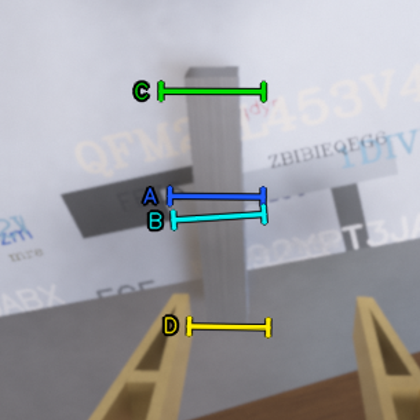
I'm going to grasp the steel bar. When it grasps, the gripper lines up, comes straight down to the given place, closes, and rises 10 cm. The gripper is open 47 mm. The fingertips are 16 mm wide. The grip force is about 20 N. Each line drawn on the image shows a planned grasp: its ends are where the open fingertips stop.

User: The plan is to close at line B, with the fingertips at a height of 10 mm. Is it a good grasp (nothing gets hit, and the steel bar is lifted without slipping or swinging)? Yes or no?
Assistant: Yes
